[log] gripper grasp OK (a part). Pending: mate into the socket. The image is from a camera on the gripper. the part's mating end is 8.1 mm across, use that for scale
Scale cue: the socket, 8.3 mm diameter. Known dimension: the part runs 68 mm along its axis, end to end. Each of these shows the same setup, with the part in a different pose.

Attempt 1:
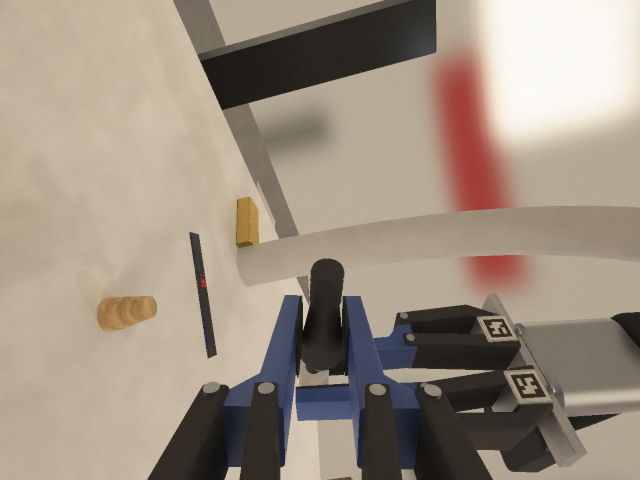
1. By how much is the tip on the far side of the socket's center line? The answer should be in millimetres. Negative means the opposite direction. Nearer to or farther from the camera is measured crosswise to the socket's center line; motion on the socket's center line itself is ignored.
-2.8

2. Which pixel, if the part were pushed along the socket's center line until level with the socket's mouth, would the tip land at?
(319, 371)

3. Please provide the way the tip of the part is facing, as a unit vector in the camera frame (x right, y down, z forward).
[-0.04, 0.76, 0.65]

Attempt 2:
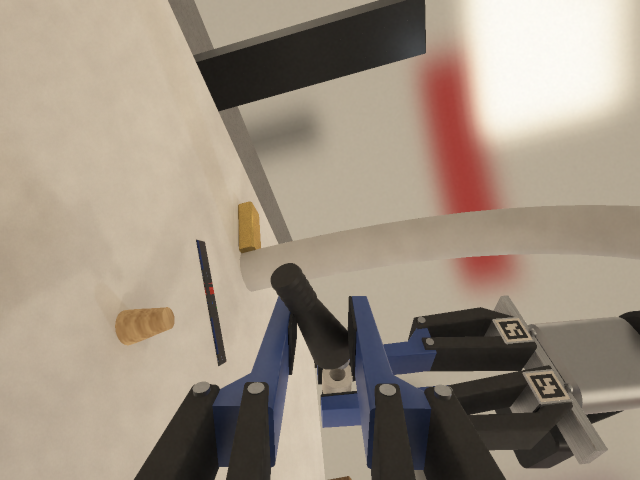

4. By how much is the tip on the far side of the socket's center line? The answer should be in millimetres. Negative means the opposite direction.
-1.0

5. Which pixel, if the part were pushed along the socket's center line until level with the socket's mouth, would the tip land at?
(341, 375)

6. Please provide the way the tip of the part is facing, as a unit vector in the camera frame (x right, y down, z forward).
[0.36, 0.70, 0.62]

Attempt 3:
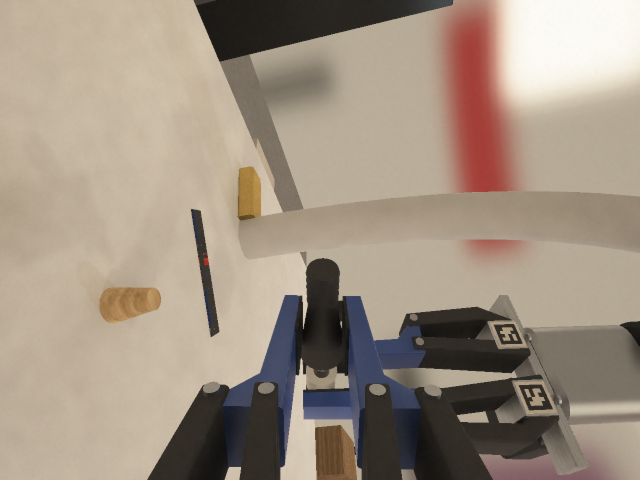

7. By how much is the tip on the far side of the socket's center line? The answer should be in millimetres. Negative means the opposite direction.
-0.1

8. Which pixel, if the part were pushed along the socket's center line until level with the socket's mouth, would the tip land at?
(321, 370)

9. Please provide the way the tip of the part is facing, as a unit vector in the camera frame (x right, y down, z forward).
[0.00, 0.76, 0.65]

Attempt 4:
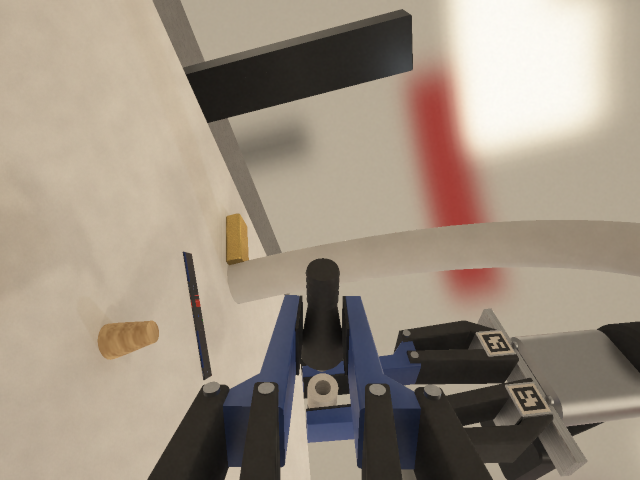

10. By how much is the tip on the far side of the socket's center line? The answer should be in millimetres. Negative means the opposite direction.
+2.6

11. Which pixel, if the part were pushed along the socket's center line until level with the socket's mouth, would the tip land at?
(321, 382)

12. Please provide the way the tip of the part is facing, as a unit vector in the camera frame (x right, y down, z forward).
[0.00, 0.76, 0.65]

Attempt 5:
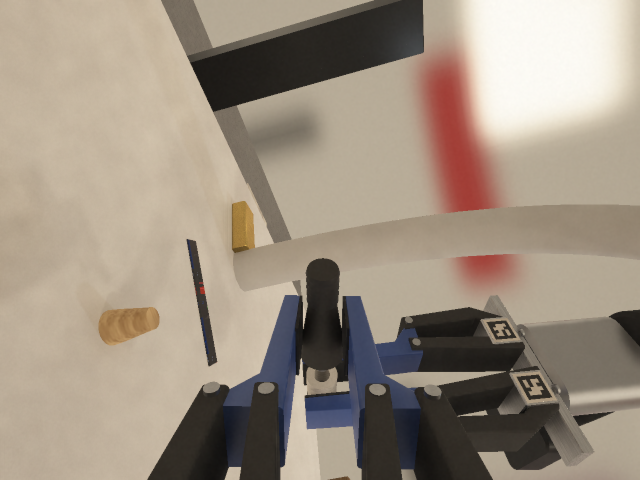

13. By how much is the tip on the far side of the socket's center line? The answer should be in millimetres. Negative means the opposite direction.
0.0

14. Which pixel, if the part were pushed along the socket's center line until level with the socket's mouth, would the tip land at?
(321, 374)

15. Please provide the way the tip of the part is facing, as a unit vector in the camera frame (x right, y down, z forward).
[0.00, 0.76, 0.65]

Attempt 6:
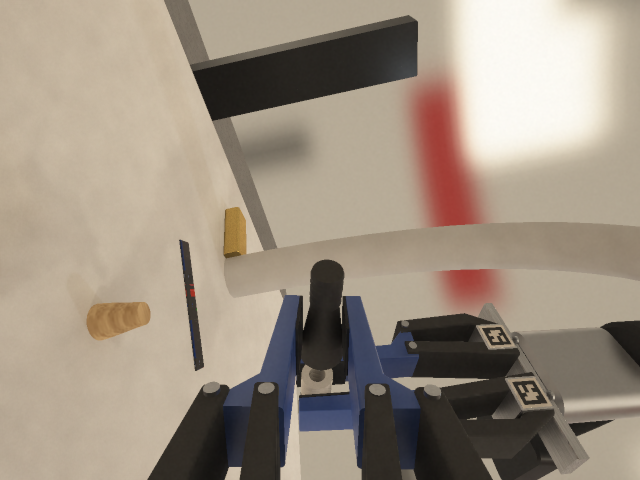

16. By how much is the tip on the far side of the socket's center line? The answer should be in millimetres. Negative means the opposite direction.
+2.2

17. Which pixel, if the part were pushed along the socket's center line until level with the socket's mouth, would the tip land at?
(319, 370)

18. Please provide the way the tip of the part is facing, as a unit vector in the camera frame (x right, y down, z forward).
[-0.04, 0.75, 0.67]
